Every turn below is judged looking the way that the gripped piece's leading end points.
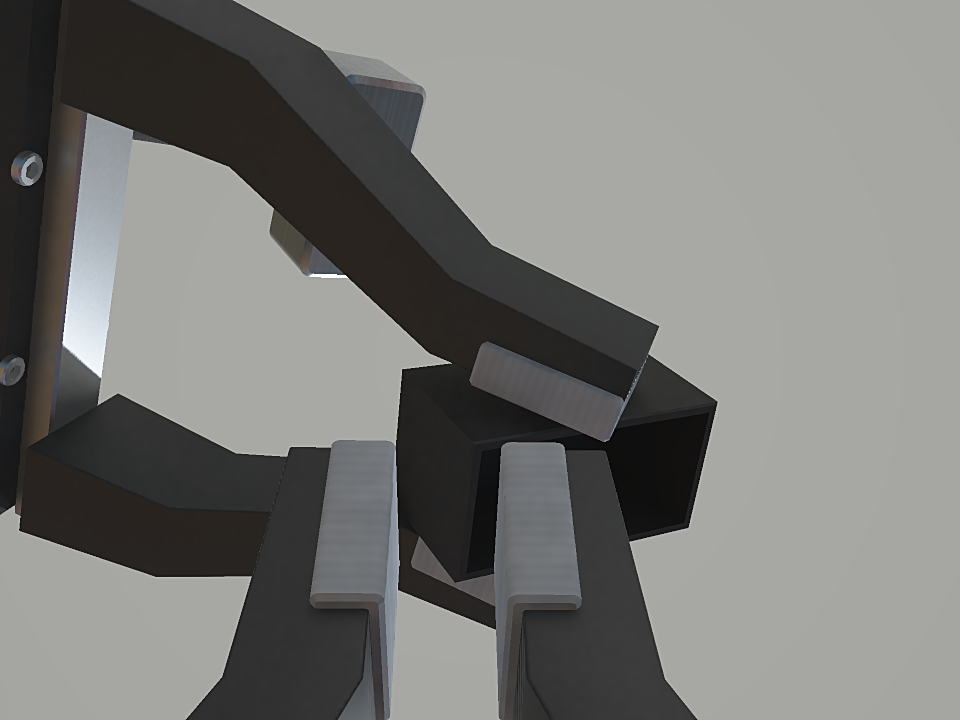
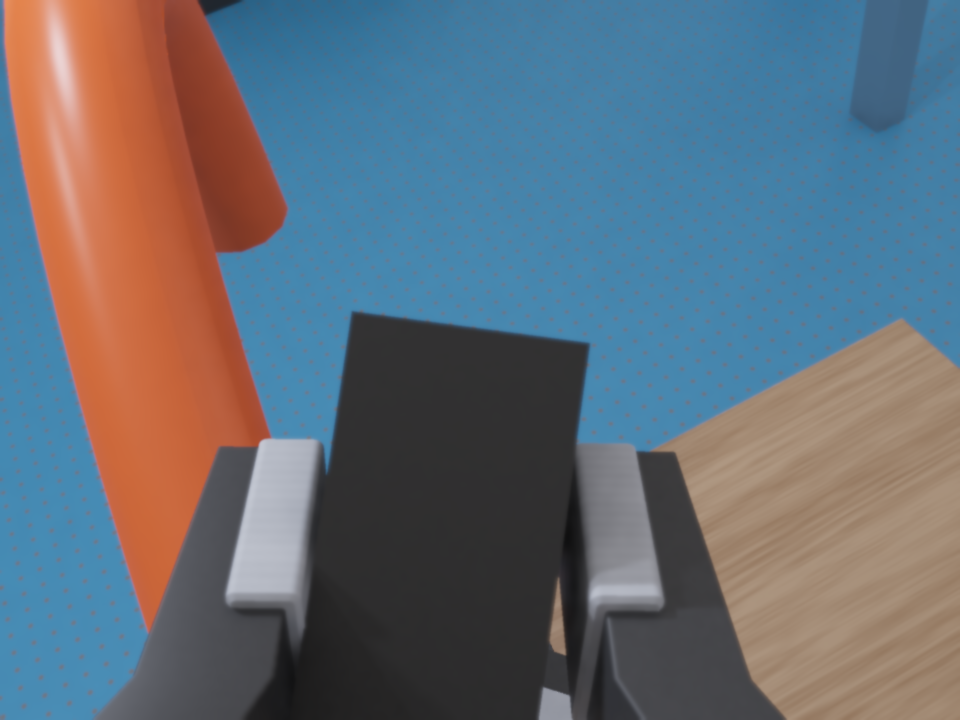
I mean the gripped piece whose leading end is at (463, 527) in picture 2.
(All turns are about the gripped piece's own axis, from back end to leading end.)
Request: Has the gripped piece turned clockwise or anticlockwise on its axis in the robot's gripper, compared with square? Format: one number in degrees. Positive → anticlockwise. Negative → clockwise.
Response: -7
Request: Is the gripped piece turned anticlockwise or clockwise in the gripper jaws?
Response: Clockwise
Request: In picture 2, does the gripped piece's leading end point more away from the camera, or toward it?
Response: Away
